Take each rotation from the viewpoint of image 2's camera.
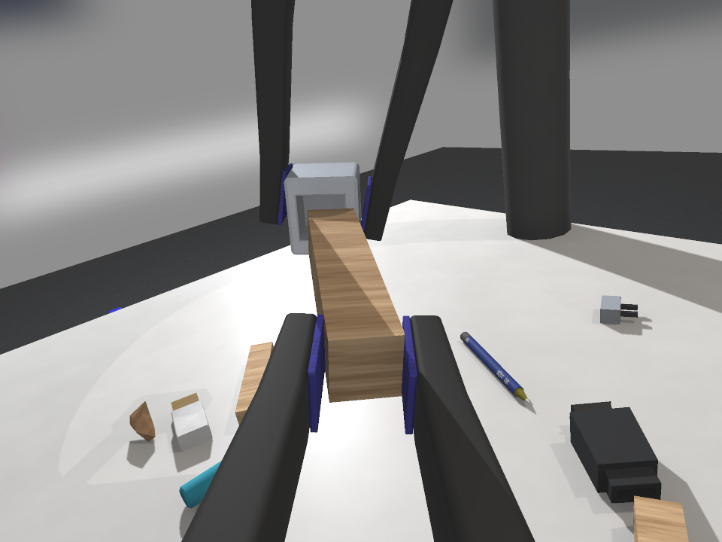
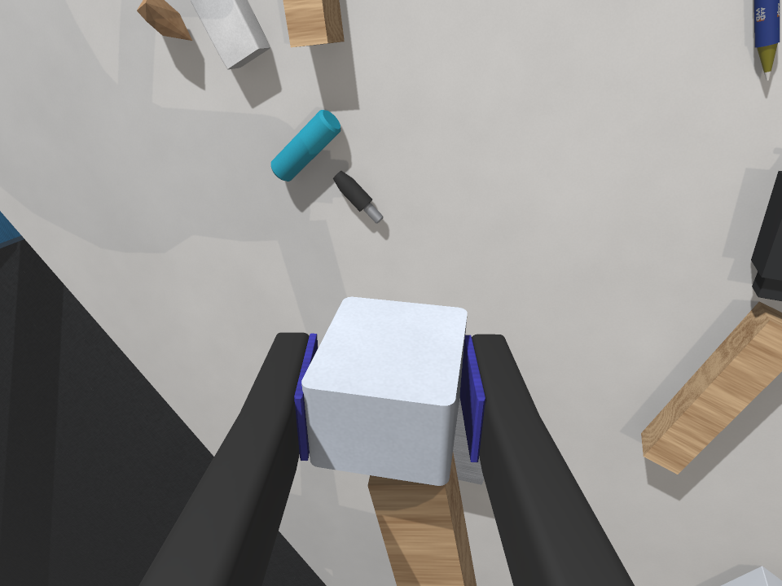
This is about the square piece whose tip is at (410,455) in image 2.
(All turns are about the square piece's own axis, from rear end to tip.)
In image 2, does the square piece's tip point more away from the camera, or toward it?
Toward
